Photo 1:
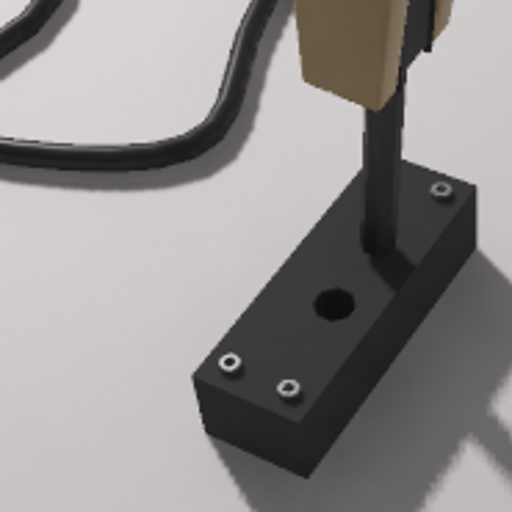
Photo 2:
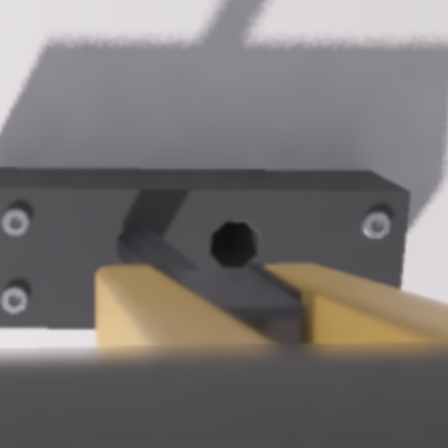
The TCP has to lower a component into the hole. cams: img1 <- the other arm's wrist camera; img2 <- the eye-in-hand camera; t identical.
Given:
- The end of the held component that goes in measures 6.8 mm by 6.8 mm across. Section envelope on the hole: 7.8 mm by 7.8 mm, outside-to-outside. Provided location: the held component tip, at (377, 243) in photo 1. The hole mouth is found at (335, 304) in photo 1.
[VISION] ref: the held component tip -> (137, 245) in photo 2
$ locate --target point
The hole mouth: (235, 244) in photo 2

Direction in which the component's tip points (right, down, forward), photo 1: [-0.02, 0.55, 0.83]
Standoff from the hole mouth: 1.8 mm
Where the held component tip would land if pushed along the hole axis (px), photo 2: (135, 242)
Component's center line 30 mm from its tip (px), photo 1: (382, 138)
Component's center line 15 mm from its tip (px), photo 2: (153, 261)
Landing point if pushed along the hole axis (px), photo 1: (378, 250)
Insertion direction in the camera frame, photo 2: [0.01, -0.22, 0.98]
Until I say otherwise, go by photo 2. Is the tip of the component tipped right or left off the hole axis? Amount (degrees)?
Left, 1°
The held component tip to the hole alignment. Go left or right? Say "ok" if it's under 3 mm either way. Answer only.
Right
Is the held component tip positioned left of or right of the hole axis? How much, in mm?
Left, 16.7 mm
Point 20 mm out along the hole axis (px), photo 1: (327, 233)
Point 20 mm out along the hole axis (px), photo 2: (267, 278)
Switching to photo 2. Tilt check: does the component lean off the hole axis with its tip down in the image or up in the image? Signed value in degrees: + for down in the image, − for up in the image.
6
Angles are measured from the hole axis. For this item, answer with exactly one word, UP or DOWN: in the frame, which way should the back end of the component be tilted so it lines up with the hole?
DOWN
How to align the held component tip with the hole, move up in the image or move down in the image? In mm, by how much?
Down, 0.3 mm
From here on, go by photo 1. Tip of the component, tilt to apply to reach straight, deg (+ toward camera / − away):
4°
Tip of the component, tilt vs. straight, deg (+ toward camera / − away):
-4°
